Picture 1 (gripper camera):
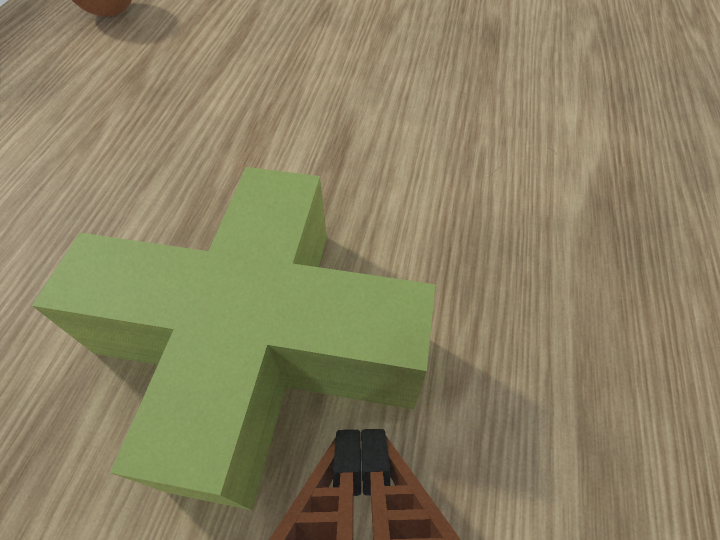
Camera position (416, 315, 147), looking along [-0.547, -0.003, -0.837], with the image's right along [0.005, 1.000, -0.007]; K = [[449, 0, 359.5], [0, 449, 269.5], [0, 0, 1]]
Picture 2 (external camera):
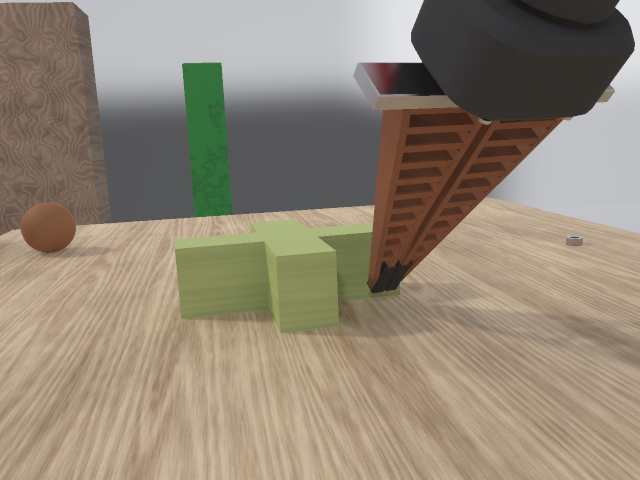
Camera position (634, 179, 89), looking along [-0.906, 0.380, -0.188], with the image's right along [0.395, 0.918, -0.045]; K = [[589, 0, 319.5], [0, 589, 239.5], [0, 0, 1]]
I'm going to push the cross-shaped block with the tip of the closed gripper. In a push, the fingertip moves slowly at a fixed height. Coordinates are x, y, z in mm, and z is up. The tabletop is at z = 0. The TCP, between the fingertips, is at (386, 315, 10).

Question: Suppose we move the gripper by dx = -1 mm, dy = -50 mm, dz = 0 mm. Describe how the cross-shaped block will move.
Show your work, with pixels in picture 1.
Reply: The push goes from (360, 440) to (188, 437).
In picture 1, it goes mostly left.
The center of mass is at (248, 322). Projected to the push's height, it's at (253, 332).
The push's line passes below the center of mass.
Pushing left, below the center of mass, turns it clockwise.
Answer: It slides, and turns clockwise by about 30° (seen from above).

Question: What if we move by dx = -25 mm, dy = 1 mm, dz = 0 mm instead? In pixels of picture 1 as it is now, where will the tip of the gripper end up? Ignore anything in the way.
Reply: (363, 358)
